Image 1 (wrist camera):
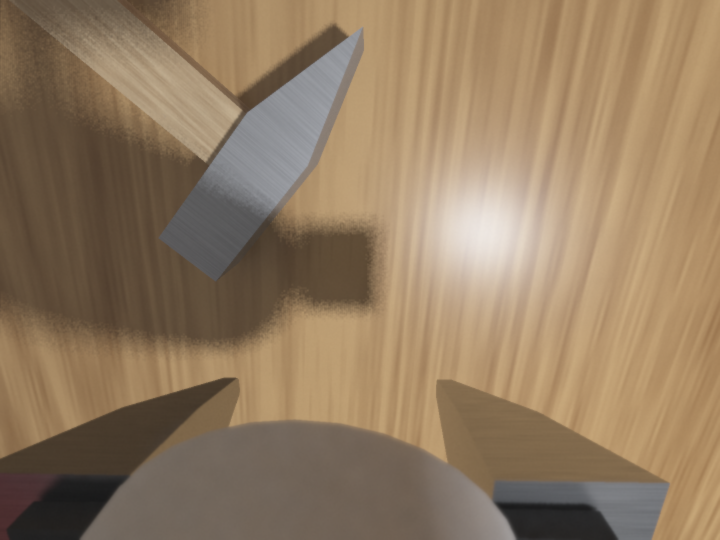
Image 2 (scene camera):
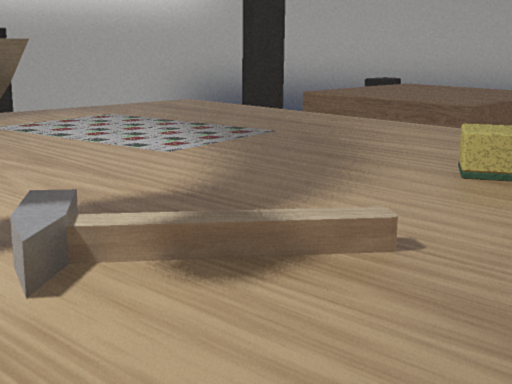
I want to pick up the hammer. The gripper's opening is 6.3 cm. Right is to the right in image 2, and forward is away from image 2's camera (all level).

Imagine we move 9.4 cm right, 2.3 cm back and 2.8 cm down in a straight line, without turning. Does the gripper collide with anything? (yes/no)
no
